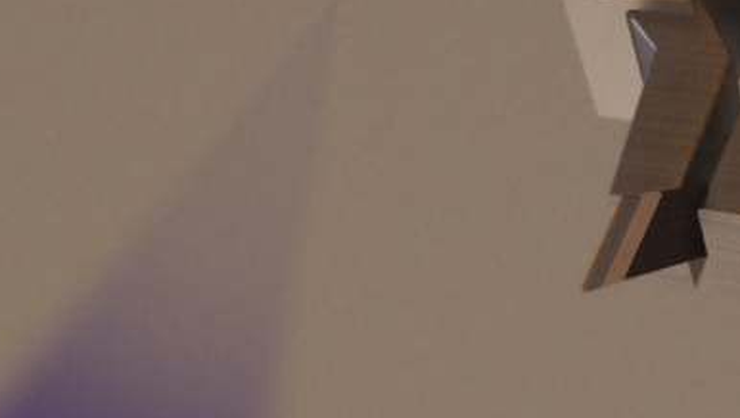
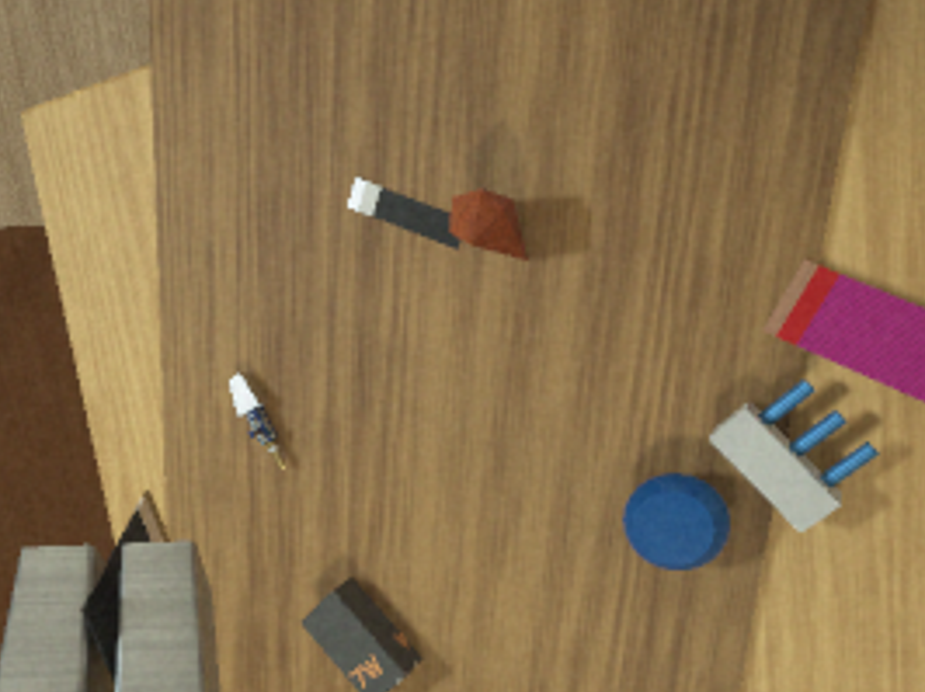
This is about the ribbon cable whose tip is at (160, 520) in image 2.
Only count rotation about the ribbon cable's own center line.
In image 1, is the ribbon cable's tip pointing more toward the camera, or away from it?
toward

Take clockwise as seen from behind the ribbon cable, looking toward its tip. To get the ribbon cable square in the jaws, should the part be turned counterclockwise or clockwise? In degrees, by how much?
17° clockwise

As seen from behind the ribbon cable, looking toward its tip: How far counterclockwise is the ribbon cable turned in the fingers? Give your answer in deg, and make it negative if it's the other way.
17

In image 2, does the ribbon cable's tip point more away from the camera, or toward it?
away

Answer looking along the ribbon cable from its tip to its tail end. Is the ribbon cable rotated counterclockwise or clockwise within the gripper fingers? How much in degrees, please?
17° clockwise
